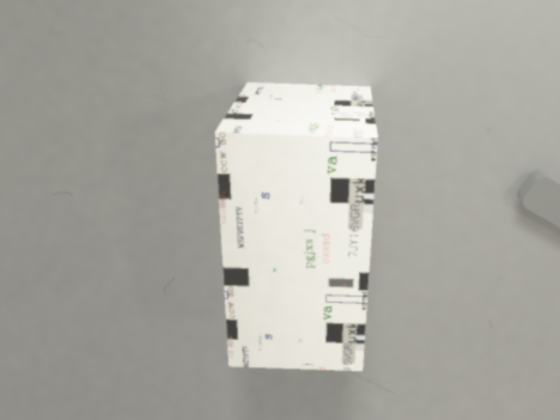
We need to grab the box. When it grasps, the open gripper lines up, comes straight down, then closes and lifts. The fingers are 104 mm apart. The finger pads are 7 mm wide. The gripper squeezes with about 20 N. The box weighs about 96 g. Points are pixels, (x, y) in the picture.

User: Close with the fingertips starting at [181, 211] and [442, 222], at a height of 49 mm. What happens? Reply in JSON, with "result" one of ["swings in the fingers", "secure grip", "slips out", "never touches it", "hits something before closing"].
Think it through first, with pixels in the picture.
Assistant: Way in: clear.
The fingers overlap it by 24 mm from their tips.
Width at the pads: 53 mm
Once gripped, the pads press on it head-on.
Weight: about 96 g
Center of mass: [302, 220], 8 mm horizontally from the middle of where it's gripped
The pads can hold that.
Answer: {"result": "secure grip"}
